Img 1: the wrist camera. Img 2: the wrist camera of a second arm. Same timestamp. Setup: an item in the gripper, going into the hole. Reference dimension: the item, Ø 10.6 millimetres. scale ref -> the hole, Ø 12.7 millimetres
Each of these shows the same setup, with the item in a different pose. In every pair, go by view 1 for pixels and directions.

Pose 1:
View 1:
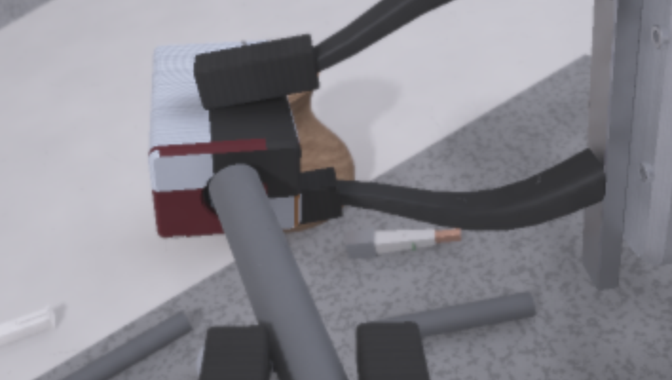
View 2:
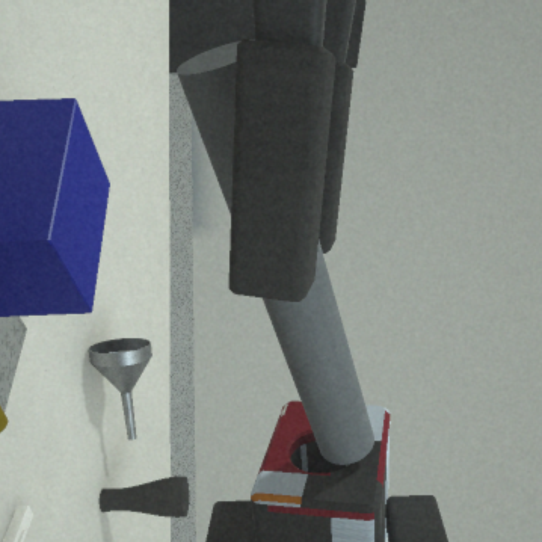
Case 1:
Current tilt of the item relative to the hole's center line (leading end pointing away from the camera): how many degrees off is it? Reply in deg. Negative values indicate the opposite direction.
-11

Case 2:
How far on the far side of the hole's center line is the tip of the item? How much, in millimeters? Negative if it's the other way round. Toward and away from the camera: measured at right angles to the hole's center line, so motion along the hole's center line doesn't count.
-4.9

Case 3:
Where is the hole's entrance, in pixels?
[233, 196]

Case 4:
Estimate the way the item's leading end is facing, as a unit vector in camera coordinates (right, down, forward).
[-0.34, -0.65, 0.68]

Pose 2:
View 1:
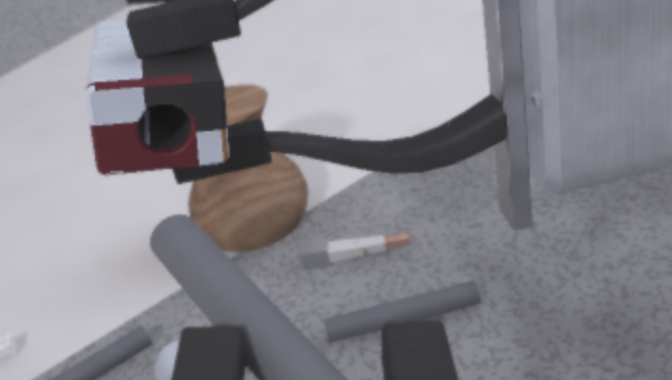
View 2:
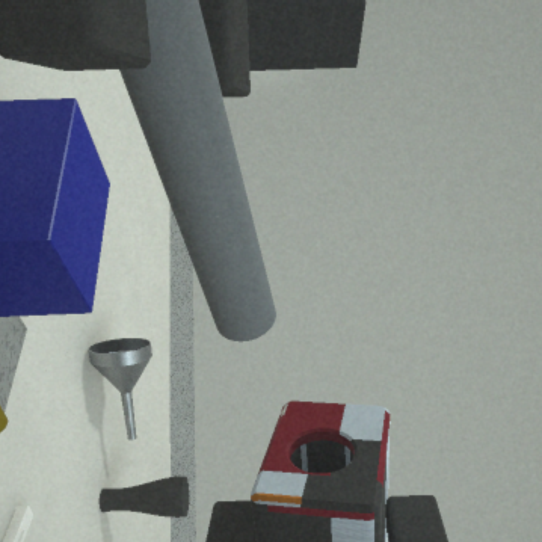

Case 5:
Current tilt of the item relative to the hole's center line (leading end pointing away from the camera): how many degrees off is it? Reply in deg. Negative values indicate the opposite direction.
0

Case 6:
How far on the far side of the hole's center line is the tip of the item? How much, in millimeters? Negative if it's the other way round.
12.1

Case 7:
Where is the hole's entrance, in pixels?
[164, 129]

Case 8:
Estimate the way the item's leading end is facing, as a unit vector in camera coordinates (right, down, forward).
[-0.55, -0.38, 0.75]

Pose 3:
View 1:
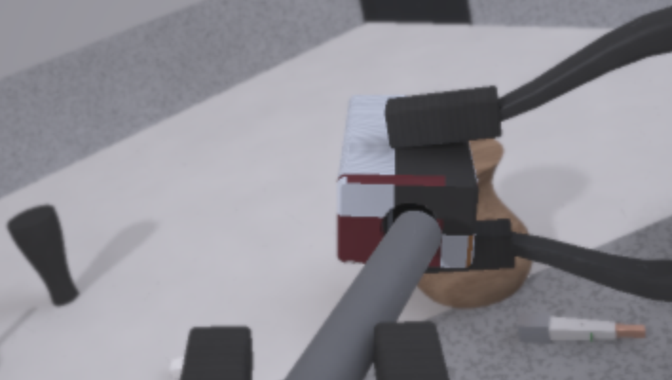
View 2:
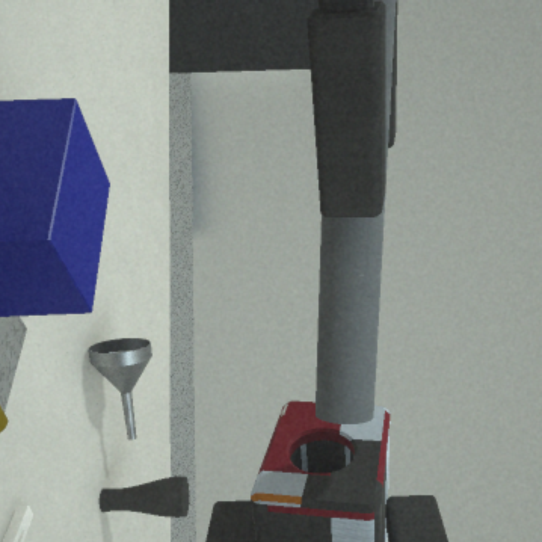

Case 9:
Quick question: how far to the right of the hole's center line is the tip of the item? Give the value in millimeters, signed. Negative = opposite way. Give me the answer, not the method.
1.6

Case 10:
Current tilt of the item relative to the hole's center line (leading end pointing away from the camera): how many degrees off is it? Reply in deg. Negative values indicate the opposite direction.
3

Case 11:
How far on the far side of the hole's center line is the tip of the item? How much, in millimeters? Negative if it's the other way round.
-4.7

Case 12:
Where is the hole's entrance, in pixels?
[410, 228]

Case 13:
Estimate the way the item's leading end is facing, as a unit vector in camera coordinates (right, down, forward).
[0.43, -0.38, 0.82]

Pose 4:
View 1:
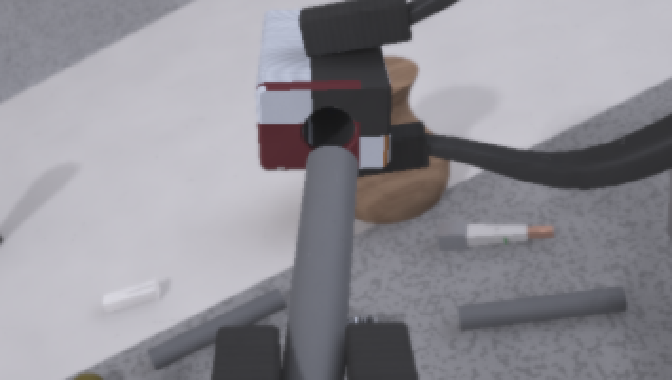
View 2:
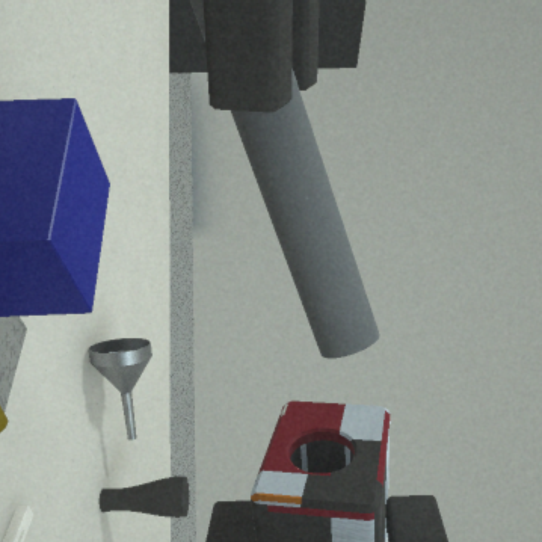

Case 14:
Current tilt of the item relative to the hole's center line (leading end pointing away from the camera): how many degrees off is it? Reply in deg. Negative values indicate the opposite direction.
-18

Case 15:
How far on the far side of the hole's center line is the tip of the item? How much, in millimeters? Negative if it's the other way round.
-5.8

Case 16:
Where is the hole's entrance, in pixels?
[329, 132]

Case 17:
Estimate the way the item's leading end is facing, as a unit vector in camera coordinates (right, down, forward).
[0.09, -0.75, 0.66]

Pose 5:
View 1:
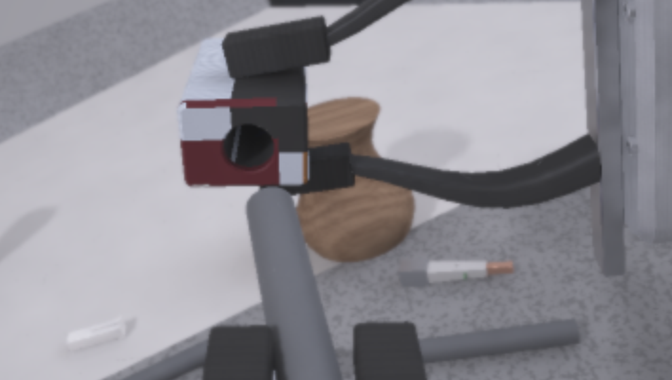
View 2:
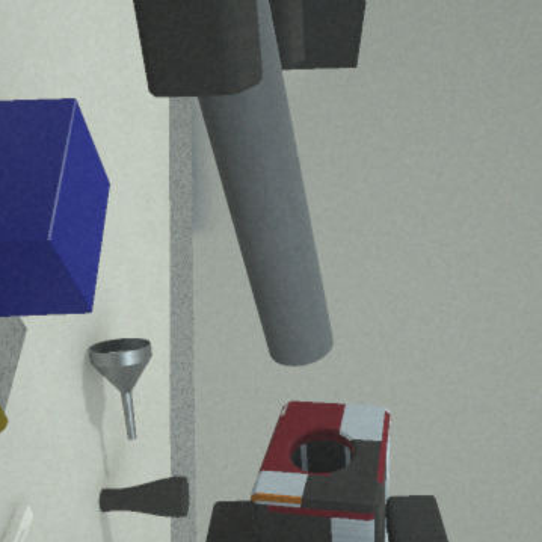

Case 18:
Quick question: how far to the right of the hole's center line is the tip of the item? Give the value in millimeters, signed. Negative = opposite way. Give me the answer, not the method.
6.2

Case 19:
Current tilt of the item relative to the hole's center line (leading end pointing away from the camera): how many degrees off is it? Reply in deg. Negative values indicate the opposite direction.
-4

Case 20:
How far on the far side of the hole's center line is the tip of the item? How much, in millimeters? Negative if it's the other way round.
0.4

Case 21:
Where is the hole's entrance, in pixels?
[248, 149]

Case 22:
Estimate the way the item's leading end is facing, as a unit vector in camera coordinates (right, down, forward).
[-0.17, -0.52, 0.84]

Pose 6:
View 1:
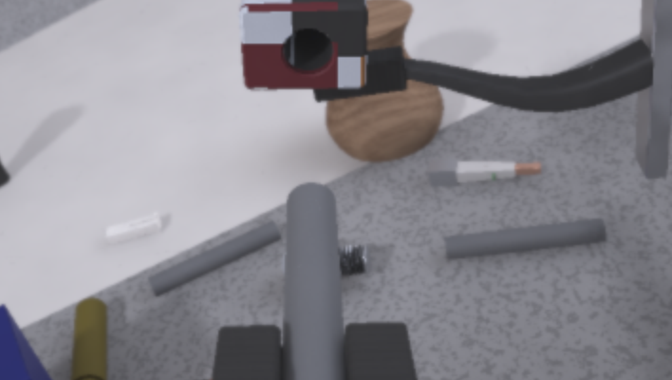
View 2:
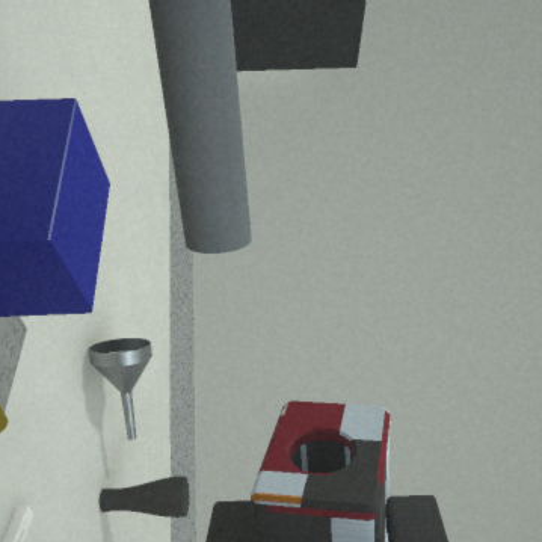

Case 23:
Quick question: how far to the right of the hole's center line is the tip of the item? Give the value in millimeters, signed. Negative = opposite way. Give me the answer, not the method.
0.6

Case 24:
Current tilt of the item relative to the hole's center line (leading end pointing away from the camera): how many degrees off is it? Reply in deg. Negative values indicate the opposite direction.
1

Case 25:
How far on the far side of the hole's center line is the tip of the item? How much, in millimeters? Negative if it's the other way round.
14.9

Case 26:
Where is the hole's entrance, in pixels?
[308, 52]

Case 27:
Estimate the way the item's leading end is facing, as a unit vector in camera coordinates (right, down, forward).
[0.00, -0.54, 0.84]
